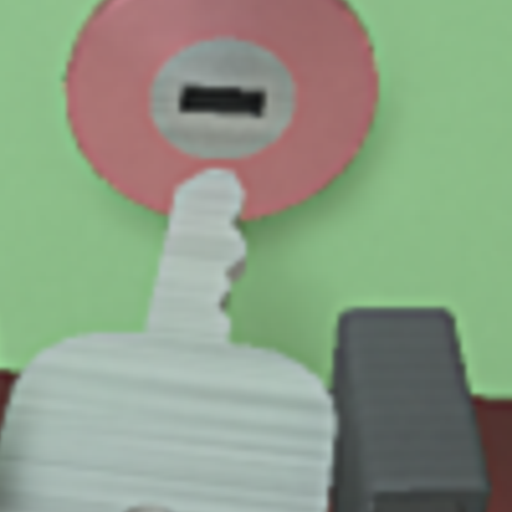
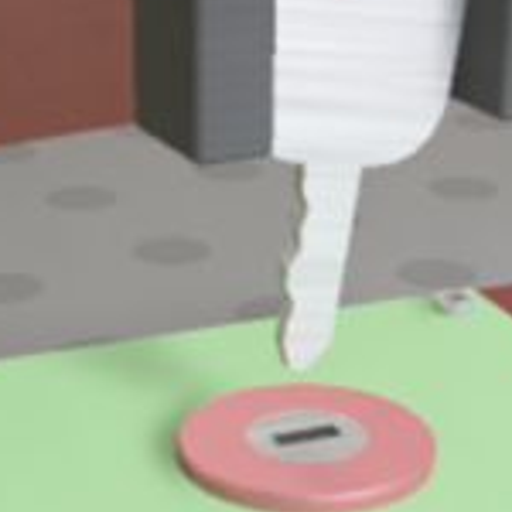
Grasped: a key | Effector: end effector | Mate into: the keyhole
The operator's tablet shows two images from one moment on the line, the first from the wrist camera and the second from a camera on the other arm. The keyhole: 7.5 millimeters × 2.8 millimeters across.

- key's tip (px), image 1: [220, 179]
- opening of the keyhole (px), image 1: [222, 100]
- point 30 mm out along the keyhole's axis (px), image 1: [243, 329]
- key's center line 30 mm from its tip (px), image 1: [171, 430]
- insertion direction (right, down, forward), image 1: [0.01, -0.61, 0.79]
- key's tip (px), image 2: [293, 365]
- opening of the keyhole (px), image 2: [306, 435]
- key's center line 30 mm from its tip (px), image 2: [342, 76]
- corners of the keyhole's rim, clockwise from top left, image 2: [268, 435], [332, 424], [344, 435], [279, 447]
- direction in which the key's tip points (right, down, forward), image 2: [-0.15, 0.90, 0.40]
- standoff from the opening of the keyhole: 6.4 mm
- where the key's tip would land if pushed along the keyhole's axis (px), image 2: [292, 420]
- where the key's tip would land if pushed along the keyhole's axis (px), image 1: [216, 136]
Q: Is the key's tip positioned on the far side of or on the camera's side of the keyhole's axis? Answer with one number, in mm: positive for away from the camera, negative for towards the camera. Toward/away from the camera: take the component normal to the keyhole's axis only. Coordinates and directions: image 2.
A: 3.5
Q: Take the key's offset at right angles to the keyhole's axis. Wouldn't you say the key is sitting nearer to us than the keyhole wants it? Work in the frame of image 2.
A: No
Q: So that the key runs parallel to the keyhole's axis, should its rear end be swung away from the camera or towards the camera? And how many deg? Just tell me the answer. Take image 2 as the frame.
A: towards, 6 deg
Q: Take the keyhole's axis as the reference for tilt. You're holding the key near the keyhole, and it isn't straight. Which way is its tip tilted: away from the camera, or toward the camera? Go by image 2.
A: toward
